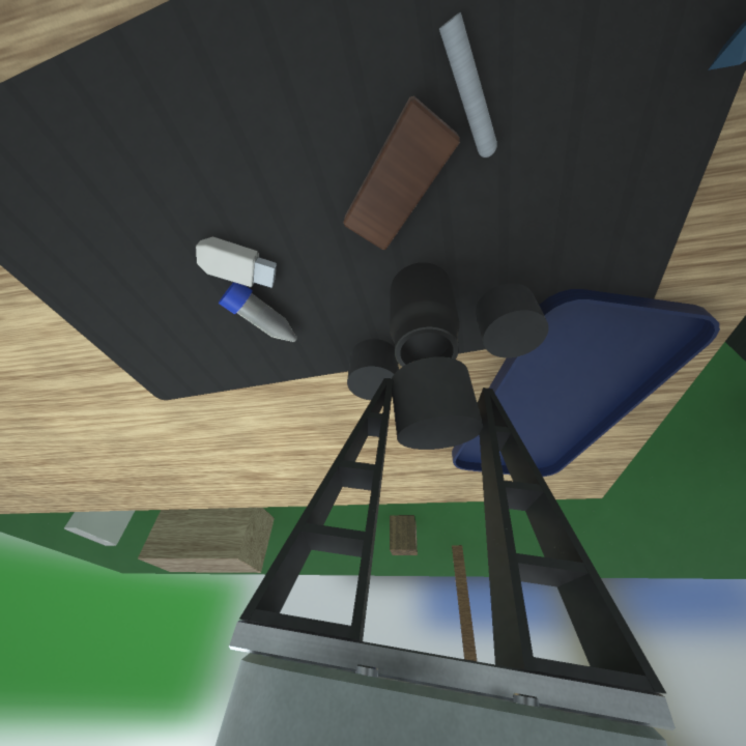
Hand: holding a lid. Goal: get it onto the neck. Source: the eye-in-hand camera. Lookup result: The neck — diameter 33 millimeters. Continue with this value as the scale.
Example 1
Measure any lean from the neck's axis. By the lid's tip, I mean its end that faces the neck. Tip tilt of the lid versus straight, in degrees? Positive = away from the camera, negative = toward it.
-11°

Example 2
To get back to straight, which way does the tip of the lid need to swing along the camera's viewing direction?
Away from the camera

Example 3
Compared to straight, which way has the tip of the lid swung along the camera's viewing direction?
Toward the camera

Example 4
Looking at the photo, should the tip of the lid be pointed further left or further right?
It should be pointed further right.

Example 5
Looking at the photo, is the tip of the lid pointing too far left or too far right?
It's pointing too far left.
